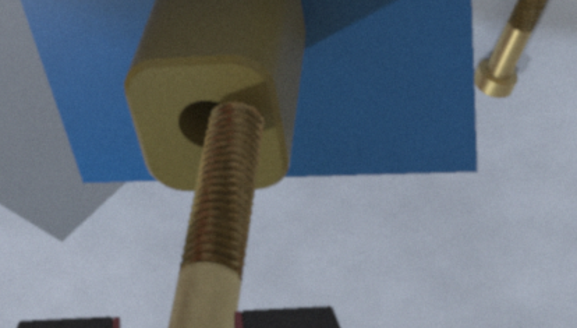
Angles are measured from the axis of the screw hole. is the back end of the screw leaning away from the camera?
yes
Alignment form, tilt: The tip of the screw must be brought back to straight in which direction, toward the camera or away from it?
The tip must be brought back 7° away from the camera.
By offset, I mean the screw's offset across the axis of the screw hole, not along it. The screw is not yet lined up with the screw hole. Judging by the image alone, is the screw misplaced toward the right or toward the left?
Toward the right
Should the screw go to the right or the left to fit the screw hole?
It should go to the left.
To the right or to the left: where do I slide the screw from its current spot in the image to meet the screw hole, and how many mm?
To the left, 3.7 mm
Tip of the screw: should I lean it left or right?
Right.
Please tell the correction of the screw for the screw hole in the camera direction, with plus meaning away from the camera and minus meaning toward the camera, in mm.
+2.8 mm
